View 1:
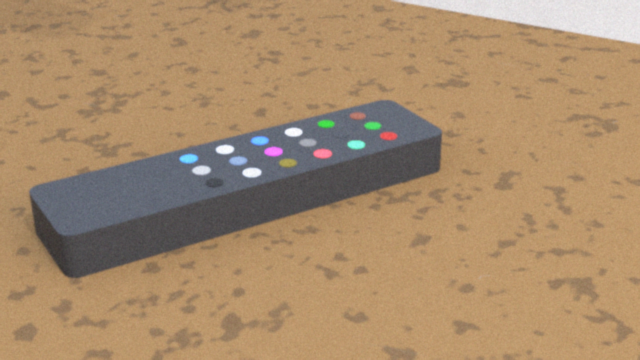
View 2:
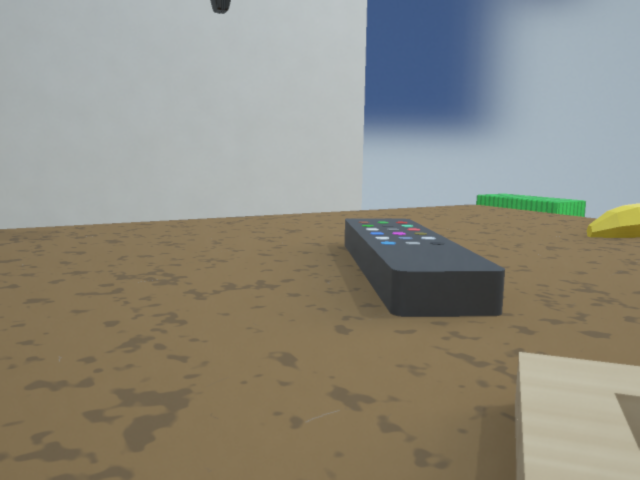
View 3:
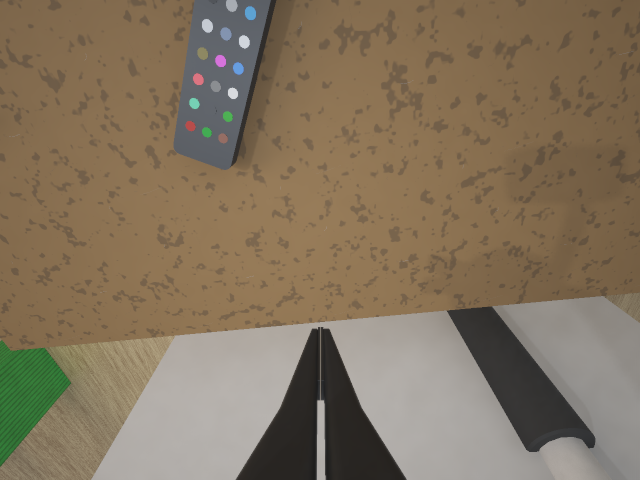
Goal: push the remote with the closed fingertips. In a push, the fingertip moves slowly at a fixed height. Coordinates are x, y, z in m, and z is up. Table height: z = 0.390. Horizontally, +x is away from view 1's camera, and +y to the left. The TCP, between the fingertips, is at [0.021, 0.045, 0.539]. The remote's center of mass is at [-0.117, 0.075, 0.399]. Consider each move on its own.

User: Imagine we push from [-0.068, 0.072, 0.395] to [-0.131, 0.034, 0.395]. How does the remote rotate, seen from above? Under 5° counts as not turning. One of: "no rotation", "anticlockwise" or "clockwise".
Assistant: clockwise

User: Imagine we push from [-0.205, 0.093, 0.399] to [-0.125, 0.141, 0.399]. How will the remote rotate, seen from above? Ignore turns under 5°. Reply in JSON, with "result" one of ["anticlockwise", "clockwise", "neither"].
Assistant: {"result": "clockwise"}

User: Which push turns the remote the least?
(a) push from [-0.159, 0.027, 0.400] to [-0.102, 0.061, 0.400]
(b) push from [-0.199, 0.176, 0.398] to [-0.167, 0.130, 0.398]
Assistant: (b)
